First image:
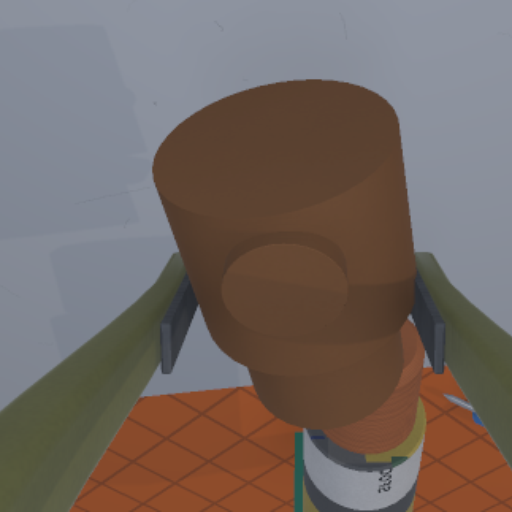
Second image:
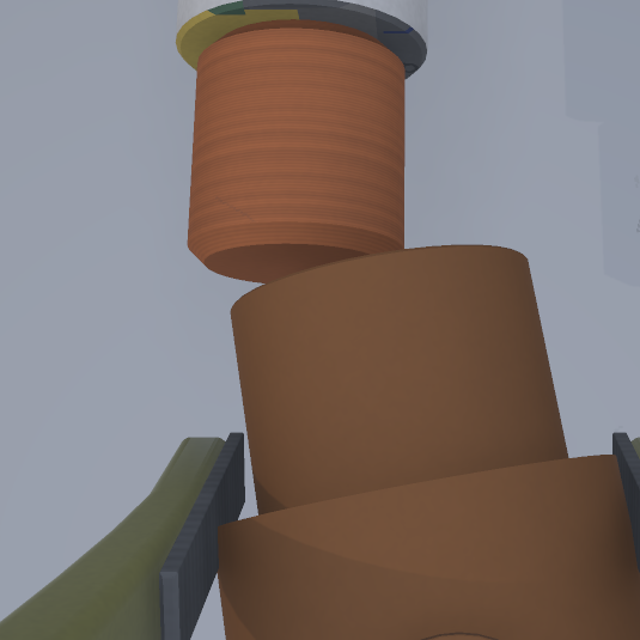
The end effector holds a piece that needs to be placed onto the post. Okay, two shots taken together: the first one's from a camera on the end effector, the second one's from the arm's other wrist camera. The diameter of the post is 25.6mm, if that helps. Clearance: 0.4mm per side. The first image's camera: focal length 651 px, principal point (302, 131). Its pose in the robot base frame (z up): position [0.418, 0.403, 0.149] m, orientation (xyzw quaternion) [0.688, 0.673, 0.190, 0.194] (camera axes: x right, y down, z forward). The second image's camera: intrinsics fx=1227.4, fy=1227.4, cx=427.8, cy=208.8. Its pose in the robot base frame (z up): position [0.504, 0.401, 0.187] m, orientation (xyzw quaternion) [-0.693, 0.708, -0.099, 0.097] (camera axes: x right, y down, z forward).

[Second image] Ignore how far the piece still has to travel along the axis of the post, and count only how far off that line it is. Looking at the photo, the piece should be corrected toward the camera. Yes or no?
No

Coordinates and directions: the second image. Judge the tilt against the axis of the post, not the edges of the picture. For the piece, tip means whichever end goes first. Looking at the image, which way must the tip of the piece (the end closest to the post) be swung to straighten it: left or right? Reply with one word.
right

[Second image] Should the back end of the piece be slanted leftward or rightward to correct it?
It should be slanted leftward.
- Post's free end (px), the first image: (370, 338)
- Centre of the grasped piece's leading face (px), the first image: (327, 360)
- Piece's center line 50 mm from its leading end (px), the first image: (282, 172)
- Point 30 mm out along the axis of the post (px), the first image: (378, 239)
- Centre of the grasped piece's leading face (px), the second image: (380, 287)
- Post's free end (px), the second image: (296, 266)
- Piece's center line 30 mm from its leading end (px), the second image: (428, 568)
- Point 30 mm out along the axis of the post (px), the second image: (288, 527)
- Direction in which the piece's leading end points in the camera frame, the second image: [-0.18, -0.95, 0.26]
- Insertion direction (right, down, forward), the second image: [0.00, -0.96, 0.27]
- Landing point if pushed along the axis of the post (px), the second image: (380, 245)
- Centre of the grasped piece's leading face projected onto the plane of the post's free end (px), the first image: (326, 375)

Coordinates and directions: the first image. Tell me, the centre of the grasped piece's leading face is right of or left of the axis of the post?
Left
